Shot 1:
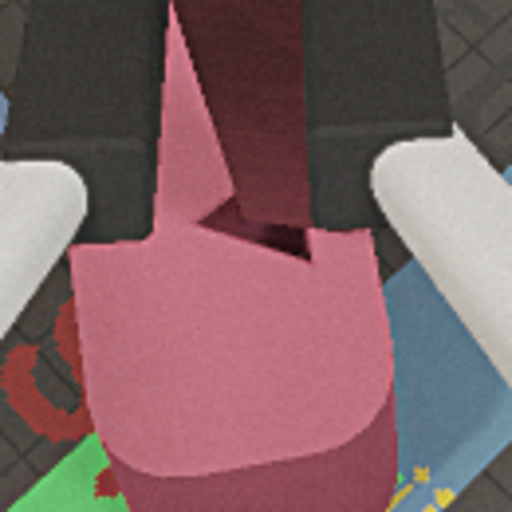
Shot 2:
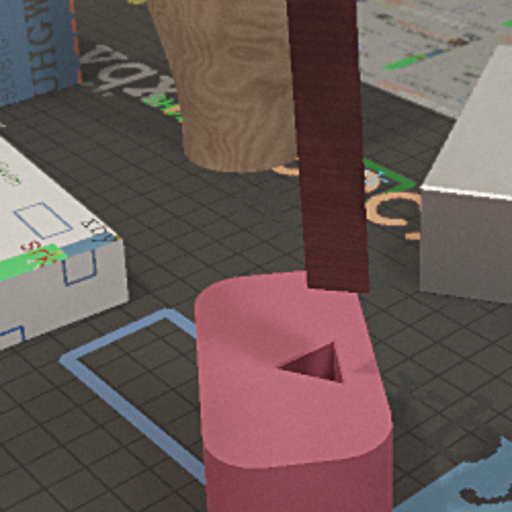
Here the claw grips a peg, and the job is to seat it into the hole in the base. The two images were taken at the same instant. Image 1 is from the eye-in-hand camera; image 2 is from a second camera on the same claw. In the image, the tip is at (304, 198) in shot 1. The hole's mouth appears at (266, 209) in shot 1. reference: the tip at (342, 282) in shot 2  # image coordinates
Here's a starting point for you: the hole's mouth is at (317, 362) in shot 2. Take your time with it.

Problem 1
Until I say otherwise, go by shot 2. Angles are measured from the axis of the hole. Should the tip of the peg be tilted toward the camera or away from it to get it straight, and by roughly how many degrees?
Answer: Toward the camera, 5°
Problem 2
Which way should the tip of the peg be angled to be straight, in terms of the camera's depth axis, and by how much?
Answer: Toward the camera, 5°
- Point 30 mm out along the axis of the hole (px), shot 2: (312, 210)
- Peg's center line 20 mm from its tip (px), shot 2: (336, 179)
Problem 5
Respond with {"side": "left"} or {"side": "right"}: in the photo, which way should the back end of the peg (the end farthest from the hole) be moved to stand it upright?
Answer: {"side": "right"}
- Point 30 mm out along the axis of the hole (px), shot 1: (247, 90)
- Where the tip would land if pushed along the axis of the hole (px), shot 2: (344, 386)
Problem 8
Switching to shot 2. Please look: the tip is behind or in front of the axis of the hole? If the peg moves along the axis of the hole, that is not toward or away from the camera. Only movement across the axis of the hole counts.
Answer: In front
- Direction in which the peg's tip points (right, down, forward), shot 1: [0.05, 0.44, 0.89]
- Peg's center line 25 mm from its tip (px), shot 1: (283, 115)
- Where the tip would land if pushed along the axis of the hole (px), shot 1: (313, 273)
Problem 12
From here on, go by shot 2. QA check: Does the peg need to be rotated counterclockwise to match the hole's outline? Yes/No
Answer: No
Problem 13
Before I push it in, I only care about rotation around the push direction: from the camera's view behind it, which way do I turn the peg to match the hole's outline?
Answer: Clockwise
